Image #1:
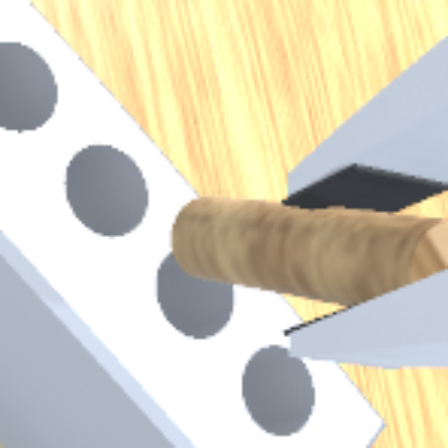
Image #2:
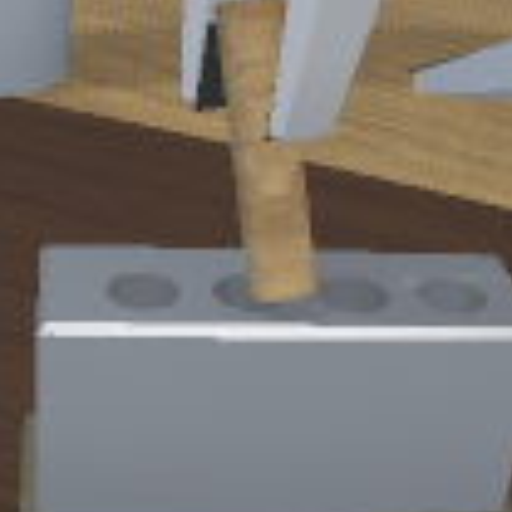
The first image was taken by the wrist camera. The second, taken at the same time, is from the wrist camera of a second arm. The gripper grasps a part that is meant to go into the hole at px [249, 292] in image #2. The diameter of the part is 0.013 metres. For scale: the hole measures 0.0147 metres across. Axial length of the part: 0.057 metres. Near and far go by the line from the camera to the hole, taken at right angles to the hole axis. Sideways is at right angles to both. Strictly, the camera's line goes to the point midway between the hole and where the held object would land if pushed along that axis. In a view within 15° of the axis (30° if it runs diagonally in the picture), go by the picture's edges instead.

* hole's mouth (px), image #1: (195,292)
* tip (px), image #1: (207,237)
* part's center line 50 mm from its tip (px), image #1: (416,267)
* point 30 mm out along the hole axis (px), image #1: (317,250)
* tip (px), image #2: (282,290)
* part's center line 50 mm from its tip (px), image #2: (253,35)
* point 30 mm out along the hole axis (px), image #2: (264,155)
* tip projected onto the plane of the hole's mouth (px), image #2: (280,307)
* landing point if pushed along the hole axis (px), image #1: (193,243)

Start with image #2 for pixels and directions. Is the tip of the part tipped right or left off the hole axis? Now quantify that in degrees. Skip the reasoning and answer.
right, 12.9 deg

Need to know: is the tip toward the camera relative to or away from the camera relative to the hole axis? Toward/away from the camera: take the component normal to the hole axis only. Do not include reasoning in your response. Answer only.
toward

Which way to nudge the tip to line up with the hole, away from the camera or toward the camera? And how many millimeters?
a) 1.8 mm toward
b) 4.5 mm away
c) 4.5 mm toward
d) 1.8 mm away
b

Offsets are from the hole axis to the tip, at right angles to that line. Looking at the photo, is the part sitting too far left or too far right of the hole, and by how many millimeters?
Too far right, 6.5 mm

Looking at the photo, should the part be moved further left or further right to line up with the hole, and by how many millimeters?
Further left, 6.5 mm

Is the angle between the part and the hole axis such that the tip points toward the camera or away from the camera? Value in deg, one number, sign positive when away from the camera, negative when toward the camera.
-12.2
